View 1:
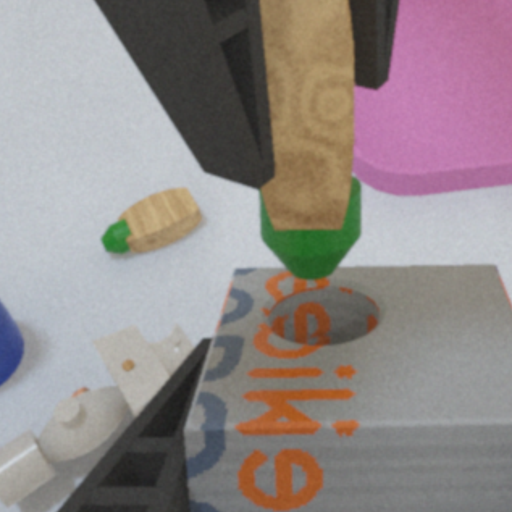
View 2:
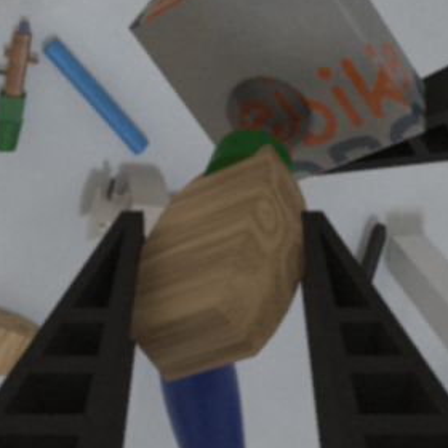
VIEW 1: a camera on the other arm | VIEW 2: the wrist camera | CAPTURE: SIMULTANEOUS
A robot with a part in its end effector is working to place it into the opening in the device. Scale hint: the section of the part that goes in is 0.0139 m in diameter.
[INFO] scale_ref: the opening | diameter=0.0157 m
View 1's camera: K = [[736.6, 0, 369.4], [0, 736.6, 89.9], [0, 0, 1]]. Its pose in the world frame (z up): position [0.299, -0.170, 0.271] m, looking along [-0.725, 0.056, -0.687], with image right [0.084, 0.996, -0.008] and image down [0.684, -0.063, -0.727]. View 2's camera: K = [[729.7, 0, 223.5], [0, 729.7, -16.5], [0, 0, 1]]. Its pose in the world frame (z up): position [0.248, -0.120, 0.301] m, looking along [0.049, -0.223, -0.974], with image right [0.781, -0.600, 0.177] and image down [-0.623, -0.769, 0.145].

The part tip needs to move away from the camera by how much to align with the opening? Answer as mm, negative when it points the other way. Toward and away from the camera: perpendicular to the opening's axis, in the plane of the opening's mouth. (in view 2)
-2

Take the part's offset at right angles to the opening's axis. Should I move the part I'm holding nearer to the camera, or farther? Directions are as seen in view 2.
I should move it nearer.

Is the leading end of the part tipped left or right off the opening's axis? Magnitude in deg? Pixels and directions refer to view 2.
0°
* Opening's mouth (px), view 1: [324, 309]
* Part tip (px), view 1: [312, 268]
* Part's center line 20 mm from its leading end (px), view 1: [308, 132]
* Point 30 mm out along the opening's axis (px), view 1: [320, 103]
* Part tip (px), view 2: [259, 145]
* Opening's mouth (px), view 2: [267, 117]
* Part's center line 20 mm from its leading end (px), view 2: [232, 223]
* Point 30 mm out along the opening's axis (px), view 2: [226, 233]
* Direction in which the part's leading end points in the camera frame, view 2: [0.24, -0.39, 0.89]
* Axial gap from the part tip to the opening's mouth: 6 mm
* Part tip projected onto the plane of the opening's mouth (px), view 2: [266, 126]
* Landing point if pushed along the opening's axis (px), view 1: [313, 304]

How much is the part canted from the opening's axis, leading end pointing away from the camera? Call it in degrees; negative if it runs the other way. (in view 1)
0

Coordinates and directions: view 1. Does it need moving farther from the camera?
No.

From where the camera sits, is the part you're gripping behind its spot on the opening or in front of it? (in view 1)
Behind
